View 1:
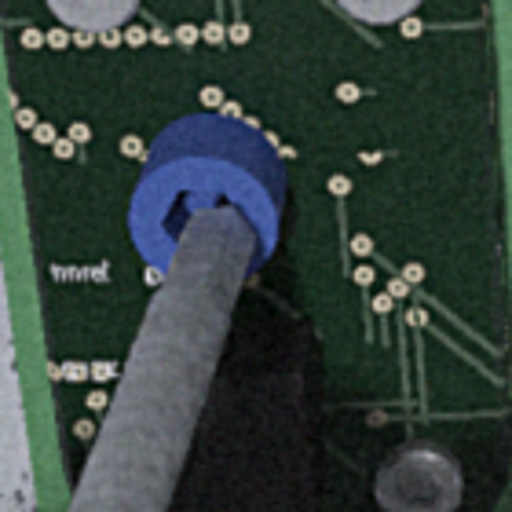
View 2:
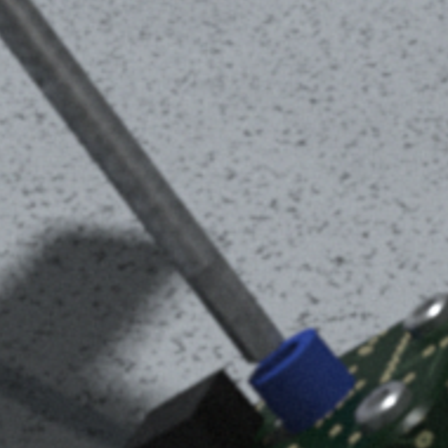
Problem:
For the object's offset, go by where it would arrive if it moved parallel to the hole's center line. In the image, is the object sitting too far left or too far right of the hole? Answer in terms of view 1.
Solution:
Right
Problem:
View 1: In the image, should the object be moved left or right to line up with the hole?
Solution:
Left
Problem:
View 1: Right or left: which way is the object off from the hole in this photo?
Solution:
It's off to the right.
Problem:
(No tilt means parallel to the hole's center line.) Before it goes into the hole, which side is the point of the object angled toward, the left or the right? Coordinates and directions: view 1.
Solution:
It's angled toward the right.
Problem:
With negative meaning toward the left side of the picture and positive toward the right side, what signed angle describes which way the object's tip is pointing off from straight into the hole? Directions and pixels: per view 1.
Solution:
+3°
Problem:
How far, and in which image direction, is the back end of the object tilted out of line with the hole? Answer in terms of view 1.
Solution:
3° to the left
